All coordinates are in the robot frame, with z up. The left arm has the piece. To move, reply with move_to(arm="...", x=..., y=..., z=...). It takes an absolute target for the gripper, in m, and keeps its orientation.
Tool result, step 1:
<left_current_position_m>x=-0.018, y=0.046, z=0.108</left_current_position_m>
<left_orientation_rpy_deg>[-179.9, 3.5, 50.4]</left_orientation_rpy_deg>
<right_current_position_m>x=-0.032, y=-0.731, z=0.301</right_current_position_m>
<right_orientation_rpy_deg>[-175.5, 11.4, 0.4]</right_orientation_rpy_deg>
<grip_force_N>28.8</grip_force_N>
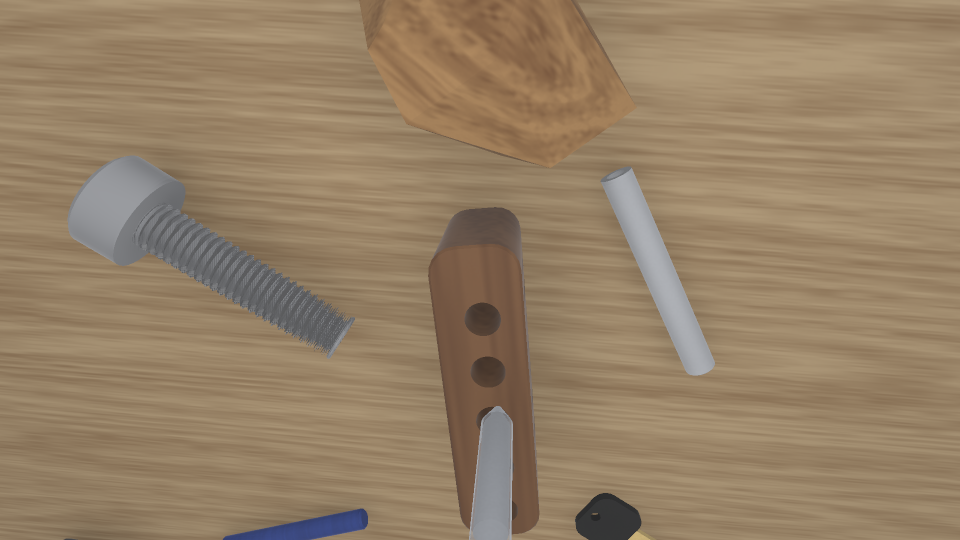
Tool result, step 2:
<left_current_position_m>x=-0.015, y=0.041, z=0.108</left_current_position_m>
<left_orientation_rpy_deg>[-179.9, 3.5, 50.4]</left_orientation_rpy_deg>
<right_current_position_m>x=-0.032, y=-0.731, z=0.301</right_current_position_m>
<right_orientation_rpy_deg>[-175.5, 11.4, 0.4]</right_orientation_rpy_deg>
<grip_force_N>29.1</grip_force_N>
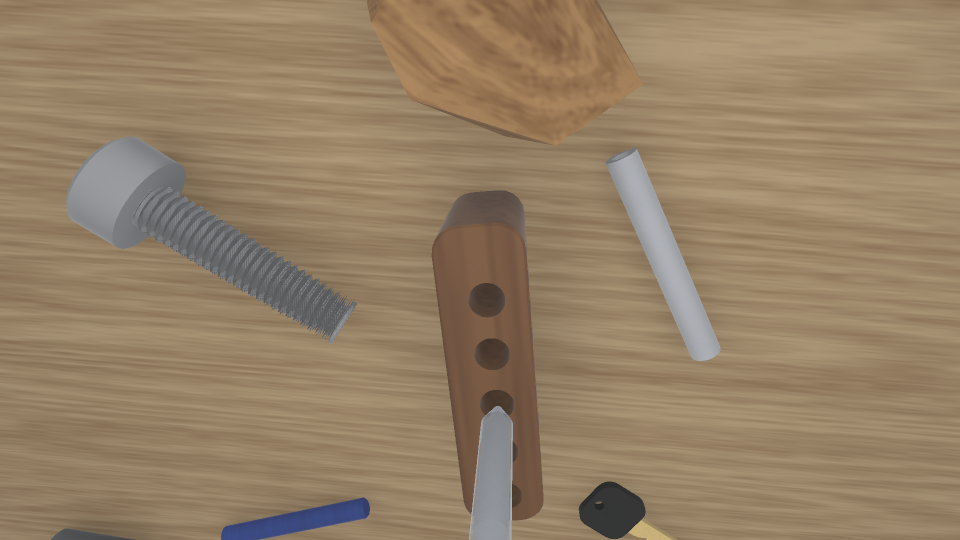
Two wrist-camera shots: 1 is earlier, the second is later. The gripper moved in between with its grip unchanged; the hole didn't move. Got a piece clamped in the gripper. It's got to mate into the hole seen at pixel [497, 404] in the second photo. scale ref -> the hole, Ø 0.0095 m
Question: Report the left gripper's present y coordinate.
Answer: 0.041

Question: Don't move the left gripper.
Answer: move_to(arm="left", x=-0.015, y=0.041, z=0.108)
